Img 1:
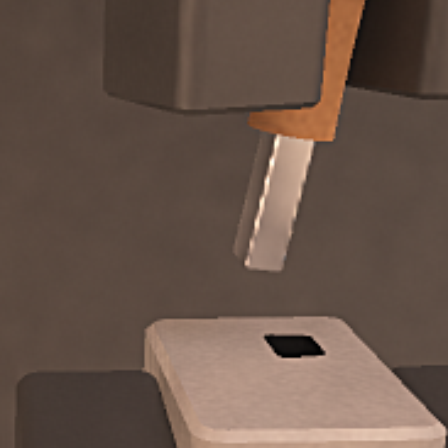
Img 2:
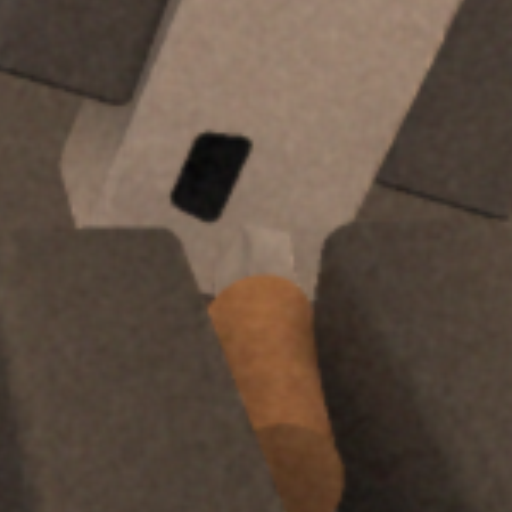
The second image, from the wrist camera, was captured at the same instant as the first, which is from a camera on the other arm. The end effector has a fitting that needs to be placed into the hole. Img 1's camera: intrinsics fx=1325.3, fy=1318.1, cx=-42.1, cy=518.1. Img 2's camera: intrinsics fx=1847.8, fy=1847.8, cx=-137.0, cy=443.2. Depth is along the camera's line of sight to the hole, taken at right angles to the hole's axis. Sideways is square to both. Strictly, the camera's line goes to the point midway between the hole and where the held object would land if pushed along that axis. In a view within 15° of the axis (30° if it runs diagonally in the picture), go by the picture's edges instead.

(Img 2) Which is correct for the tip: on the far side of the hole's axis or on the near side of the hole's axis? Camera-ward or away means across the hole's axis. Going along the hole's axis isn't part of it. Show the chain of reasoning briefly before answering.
Img 2: tip at [249, 262], hole at [209, 175]
Img 1: tip at [257, 262], hole at [294, 345]
Let g be the gap along the axis, d the offset away from img 2's camera, and s the offset to the right in img 2
s ≈ 0.1 mm
In img 2 it looks 7.1 mm out along the axis: 0.44 g + 0.9 d = 7.1
In img 1 it looks 7.2 mm out along the axis: 0.96 g + 0.15 d - 0.24 s = 7.2
Solving: g = 6.8 mm, d = 4.6 mm
Answer: Far side
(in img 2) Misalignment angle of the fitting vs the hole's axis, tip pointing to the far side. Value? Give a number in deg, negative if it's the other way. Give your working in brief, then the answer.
If it were straight, the fitting would be seen about 29° from end-on
It's seen about 23° from end-on
Its tail end leans 29 - 23 = 6° to the near side, so its tip points to the far side
Answer: 6
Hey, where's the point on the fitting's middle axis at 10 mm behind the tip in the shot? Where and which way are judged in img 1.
[285, 150]
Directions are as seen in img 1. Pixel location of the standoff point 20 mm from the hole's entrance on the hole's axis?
[315, 115]
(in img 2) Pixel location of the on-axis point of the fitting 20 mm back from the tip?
[264, 385]
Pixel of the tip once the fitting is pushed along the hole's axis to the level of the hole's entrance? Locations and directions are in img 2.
[231, 222]
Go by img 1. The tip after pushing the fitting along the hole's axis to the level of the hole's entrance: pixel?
[251, 336]
